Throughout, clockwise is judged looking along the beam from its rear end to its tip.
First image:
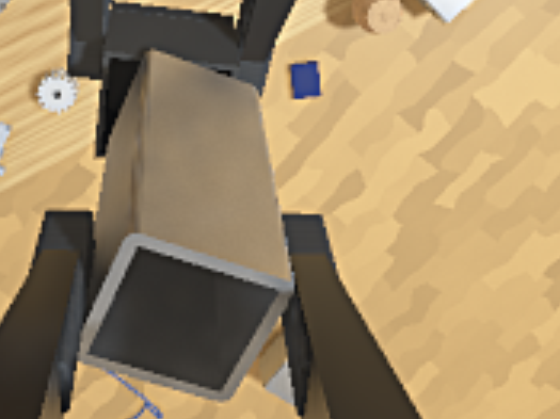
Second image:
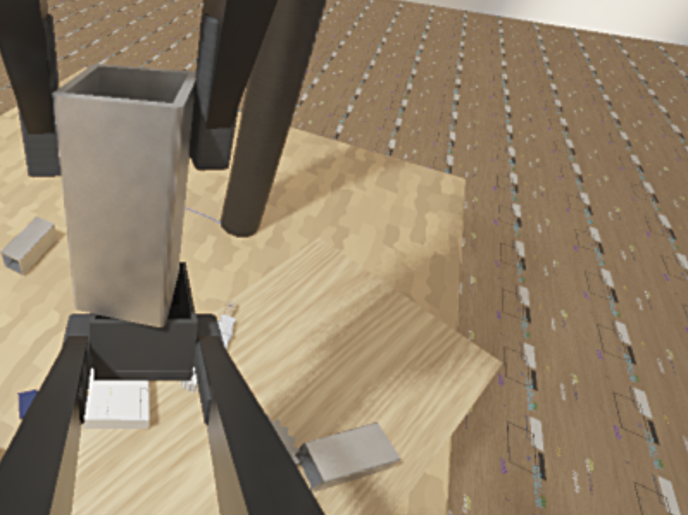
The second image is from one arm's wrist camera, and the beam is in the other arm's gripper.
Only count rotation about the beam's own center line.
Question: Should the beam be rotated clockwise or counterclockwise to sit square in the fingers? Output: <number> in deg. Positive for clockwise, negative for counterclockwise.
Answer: -20
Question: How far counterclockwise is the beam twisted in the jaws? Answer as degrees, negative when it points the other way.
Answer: -20
